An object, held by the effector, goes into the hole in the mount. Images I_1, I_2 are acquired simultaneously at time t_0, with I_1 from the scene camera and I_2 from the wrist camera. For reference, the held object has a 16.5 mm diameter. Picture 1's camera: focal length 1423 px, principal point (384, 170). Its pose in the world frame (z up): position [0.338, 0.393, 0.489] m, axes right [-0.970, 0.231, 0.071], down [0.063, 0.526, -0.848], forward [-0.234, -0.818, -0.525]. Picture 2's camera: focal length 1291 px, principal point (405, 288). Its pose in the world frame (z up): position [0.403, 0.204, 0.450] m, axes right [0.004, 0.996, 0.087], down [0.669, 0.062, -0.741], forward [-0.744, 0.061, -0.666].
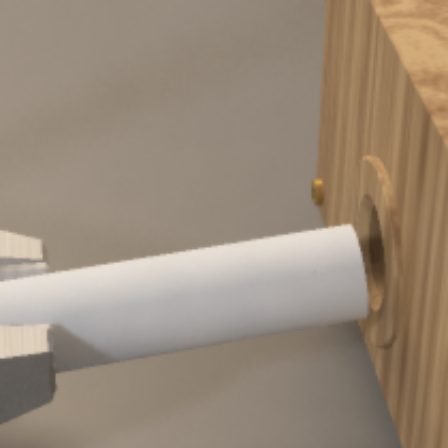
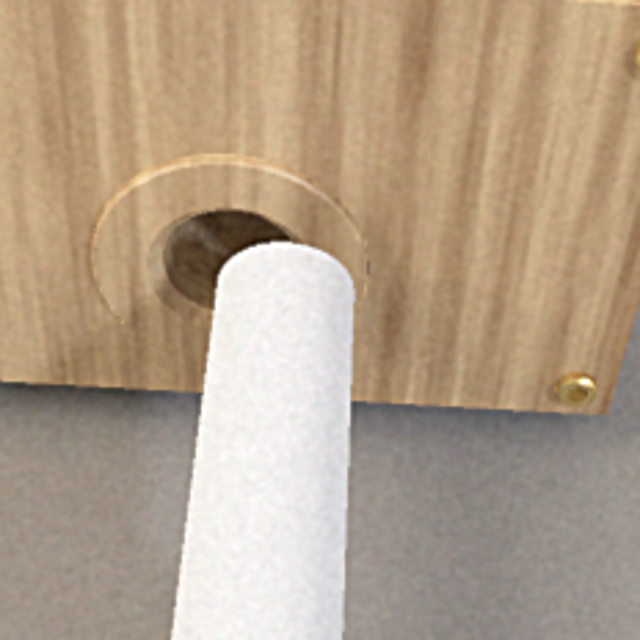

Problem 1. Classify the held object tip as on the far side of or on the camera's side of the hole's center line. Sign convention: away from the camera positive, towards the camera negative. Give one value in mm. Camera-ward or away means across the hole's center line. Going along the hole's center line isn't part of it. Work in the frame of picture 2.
-2.0
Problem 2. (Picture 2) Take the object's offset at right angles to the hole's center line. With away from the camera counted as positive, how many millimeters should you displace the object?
2.0 mm
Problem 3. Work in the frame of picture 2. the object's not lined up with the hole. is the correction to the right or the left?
to the left
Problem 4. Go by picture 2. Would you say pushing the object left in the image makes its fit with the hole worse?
No
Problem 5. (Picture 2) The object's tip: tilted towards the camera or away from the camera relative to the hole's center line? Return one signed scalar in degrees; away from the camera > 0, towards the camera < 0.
-6
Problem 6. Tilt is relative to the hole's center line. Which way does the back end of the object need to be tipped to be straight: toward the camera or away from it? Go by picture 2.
The back end needs to be tipped toward the camera.
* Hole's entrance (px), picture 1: (370, 252)
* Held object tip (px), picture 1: (357, 271)
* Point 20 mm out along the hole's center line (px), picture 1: (259, 261)
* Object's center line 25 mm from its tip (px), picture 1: (213, 295)
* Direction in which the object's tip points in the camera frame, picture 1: [0.97, -0.15, 0.18]
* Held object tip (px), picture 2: (286, 290)
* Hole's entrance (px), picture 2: (230, 272)
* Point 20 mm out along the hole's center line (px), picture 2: (213, 389)
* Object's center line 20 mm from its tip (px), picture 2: (275, 422)
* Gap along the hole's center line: 4.1 mm
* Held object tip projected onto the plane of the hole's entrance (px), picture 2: (288, 268)
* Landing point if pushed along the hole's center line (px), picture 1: (380, 269)
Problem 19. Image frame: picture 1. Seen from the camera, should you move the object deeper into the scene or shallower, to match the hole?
Deeper
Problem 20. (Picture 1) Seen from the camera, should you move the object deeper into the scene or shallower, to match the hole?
Deeper
